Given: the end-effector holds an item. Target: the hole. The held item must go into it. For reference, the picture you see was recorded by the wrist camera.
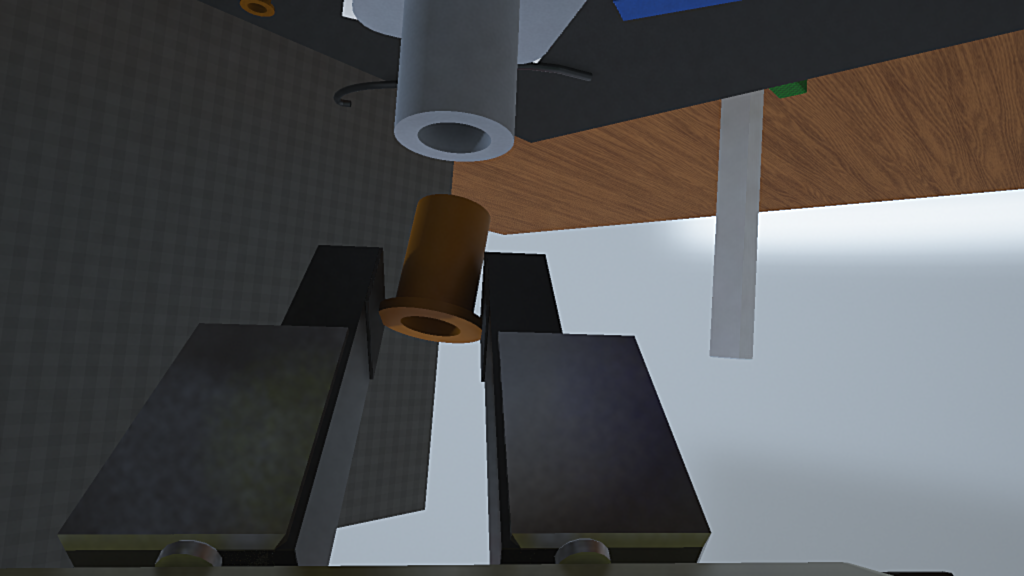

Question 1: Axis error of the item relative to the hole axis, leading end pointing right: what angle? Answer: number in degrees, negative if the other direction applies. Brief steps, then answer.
Leading end at (454, 213)
20 mm back along its center line: (435, 303)
If it were straight, that would be at (448, 308)
The difference has a component of 13.1 px left
At about 5.06 px/mm, that's 13.1 / 5.06 = 2.6 mm
Its back end leans asin(2.6 / 20) = 7° that way, so its leading end points right
Answer: 7
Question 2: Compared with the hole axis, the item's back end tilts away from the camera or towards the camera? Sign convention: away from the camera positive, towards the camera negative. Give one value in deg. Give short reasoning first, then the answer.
If it were straight, the item would be seen about 73° from end-on
It's seen about 63° from end-on
Its back end leans 73 - 63 = 10° towards the camera, so its leading end points away from the camera
Answer: -10
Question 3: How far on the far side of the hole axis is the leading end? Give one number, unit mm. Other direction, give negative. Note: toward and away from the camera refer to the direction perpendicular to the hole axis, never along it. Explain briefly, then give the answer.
Leading end at (454, 213), hole at (454, 138)
Gap along the axis ≈ 19.4 mm
Pushed straight in, it lands at (459, 125)
Its miss has a component of 13.4 px towards the camera
Scale that way ≈ 1.93 px/mm
Offset = 13.4 / 1.93 = 6.9 mm
Answer: -6.9
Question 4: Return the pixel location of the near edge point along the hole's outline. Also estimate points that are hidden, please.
(455, 122)
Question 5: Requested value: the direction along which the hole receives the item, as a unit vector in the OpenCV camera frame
[0.04, -0.98, 0.17]
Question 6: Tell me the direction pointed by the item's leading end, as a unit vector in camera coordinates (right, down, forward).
[0.15, -0.92, 0.36]
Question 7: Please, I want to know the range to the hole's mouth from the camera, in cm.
13.6 cm
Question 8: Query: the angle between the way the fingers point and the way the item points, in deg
38 degrees
